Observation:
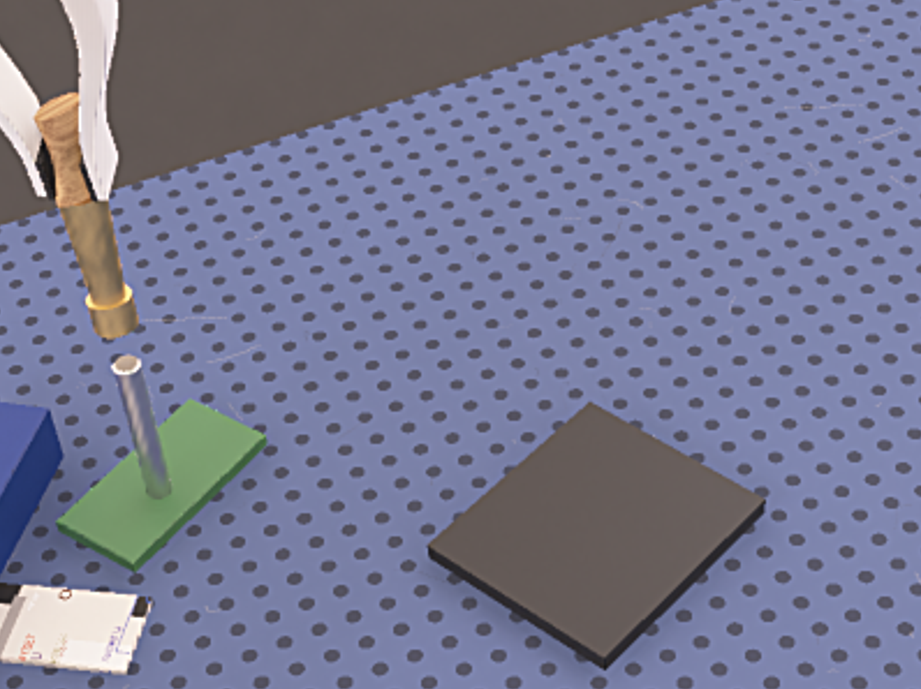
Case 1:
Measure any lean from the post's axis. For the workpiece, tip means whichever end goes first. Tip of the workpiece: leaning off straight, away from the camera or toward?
Toward
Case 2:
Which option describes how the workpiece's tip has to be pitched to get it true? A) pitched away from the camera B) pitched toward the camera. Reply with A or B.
A
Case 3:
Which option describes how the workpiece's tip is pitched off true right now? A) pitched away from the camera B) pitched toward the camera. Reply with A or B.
B
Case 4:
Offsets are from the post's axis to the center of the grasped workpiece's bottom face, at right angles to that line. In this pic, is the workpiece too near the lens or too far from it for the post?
Too far
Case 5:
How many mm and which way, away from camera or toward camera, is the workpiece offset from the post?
7 mm away from the camera.
